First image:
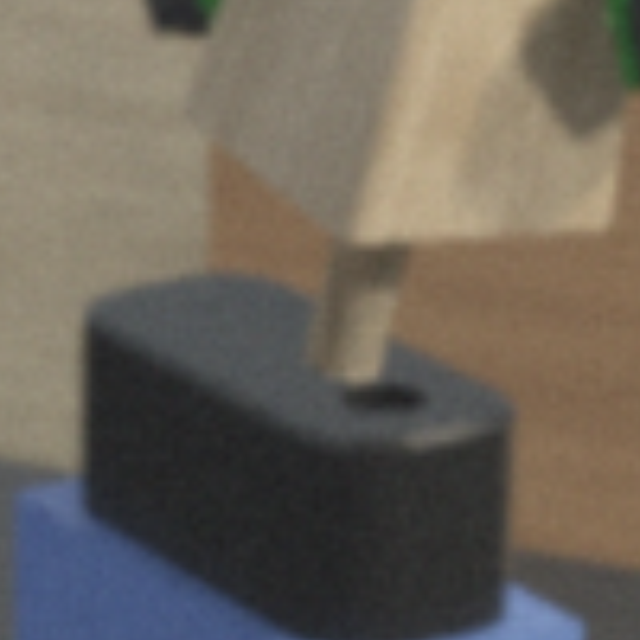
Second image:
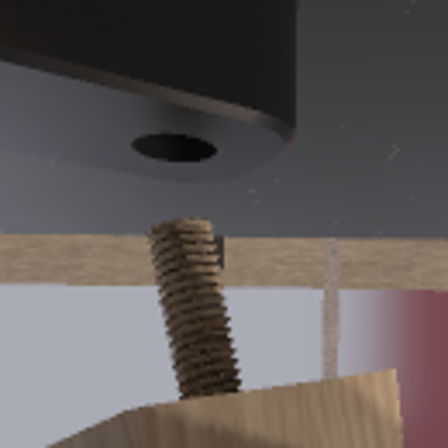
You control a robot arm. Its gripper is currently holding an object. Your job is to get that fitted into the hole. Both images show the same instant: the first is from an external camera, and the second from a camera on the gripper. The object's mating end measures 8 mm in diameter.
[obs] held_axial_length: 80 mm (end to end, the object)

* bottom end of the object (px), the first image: (340, 365)
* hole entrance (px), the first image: (382, 398)
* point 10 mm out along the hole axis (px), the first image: (385, 307)
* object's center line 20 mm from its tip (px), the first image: (386, 187)
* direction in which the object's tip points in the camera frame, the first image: [-0.12, 0.87, 0.48]
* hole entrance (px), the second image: (174, 148)
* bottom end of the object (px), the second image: (178, 228)
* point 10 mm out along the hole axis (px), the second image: (172, 238)
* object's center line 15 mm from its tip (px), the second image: (202, 350)
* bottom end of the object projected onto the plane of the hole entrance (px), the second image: (180, 174)
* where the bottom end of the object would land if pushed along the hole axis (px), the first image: (338, 424)
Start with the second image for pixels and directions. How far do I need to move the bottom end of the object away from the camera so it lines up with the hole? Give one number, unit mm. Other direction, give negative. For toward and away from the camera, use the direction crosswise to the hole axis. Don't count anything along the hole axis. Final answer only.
-9.2
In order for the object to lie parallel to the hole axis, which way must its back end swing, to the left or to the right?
left
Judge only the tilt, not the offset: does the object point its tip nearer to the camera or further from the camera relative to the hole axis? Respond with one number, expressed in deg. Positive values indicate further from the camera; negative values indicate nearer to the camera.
3
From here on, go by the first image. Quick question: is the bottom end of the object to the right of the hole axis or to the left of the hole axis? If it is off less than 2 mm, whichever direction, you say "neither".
left
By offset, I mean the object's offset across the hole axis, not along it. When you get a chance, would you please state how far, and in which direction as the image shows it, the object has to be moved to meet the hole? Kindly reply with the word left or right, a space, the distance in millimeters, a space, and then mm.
right 4.4 mm
